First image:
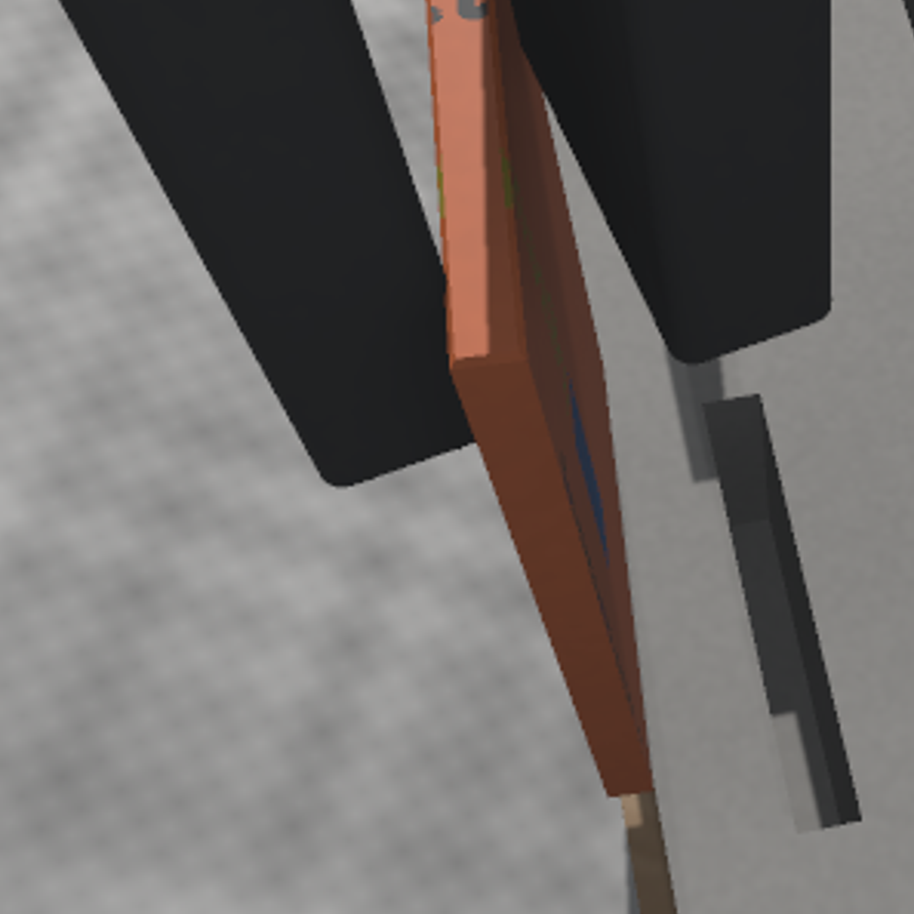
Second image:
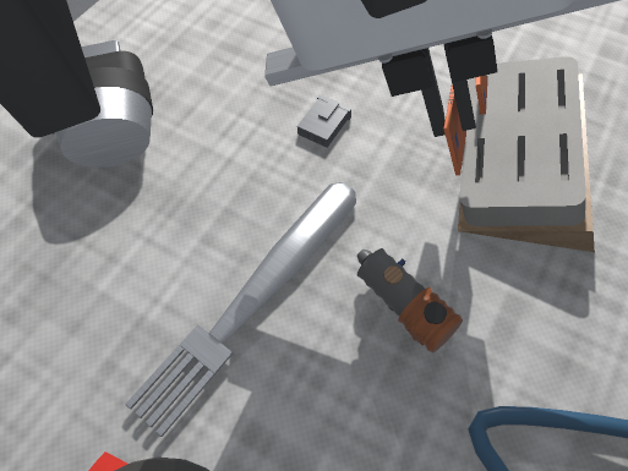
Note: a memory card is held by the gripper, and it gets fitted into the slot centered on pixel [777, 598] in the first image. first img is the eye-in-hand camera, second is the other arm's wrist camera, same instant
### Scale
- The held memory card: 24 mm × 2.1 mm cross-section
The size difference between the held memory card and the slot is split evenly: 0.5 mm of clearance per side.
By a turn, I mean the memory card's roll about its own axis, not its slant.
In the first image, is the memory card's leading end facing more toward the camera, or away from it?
Away
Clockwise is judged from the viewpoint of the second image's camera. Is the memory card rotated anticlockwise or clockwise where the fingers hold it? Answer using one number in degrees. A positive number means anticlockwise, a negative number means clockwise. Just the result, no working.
-15
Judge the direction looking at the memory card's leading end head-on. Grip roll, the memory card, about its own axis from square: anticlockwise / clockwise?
Anticlockwise
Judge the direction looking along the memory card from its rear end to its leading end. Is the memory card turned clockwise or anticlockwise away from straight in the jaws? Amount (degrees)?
Clockwise, 15°
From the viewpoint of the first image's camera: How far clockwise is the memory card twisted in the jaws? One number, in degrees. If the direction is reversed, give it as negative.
15
